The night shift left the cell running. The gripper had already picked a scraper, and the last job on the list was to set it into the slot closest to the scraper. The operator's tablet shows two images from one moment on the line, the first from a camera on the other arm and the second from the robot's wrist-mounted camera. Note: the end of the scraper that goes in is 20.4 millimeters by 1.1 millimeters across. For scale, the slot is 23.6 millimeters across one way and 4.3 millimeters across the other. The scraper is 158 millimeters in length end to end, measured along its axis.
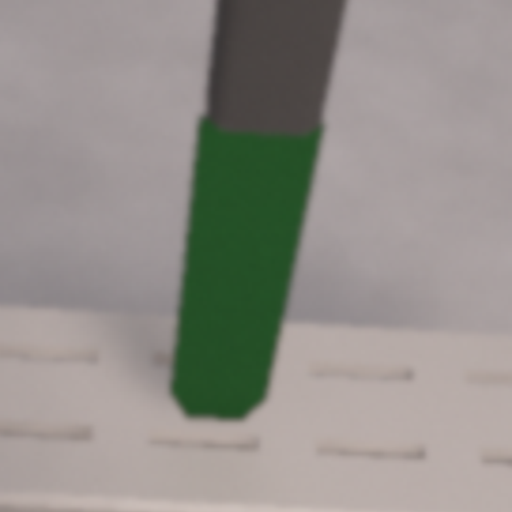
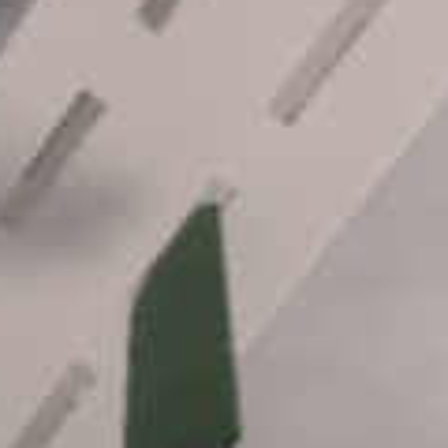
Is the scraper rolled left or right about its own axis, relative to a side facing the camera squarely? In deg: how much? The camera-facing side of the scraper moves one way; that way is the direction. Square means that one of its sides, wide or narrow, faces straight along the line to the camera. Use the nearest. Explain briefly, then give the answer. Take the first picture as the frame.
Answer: Across its leading end, its midline runs from (185, 417) to (243, 421)
Square to the camera, that would run from (186, 415) to (243, 423)
So it's rolled about 7° right
Answer: 7 deg right

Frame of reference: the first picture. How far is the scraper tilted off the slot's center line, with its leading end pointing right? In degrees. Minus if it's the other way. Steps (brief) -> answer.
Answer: Leading end at (214, 419)
50 mm back along its center line: (243, 236)
If it were straight, that would be at (243, 236)
The difference has a component of 0.3 px left
At about 5.68 px/mm, that's 0.3 / 5.68 = 0.1 mm
Its rear end leans asin(0.1 / 50) = 0° that way
Answer: 0

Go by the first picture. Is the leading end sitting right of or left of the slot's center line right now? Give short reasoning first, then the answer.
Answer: Leading end at (214, 419), slot at (204, 439)
Gap along the axis ≈ 4.0 mm
Pushed straight in, it lands at (212, 431)
Its miss has a component of 7.1 px right
Scale that way ≈ 4.65 px/mm
Offset = 7.1 / 4.65 = 1.5 mm
Answer: Right

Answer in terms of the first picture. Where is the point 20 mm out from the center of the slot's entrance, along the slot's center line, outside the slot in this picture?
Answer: (213, 376)

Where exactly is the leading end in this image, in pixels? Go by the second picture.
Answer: (173, 239)

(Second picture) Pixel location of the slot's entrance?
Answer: (179, 247)

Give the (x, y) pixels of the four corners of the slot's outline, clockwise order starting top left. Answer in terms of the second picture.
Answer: (214, 176), (238, 192), (145, 315), (121, 300)

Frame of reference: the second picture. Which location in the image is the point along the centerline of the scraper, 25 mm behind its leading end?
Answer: (174, 310)

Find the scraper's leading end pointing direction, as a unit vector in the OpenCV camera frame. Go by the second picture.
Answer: [-0.01, -0.42, 0.91]

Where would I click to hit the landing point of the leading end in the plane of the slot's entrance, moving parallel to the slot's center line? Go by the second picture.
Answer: (173, 229)
